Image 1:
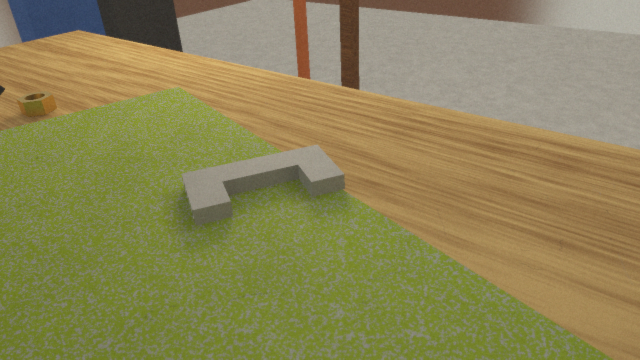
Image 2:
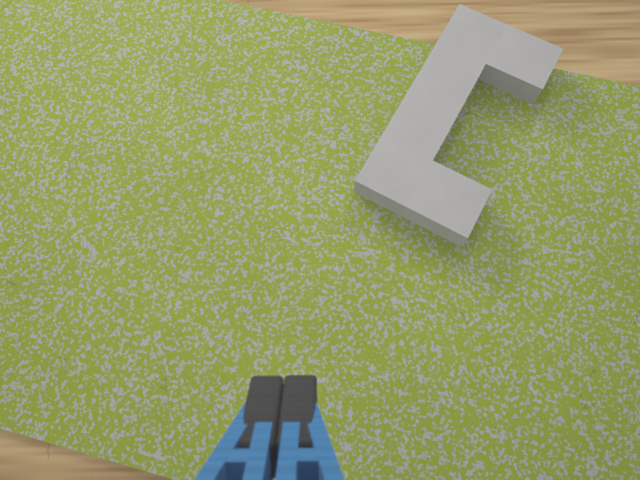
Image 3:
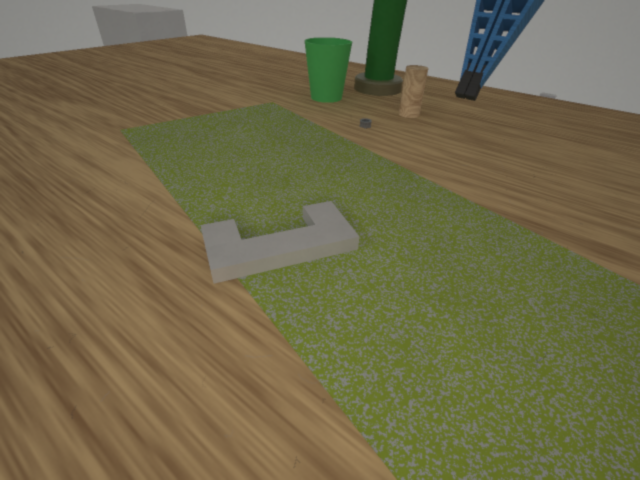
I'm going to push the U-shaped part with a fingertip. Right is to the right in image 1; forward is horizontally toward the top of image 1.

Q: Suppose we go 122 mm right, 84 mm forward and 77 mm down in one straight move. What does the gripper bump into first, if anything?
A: Nothing
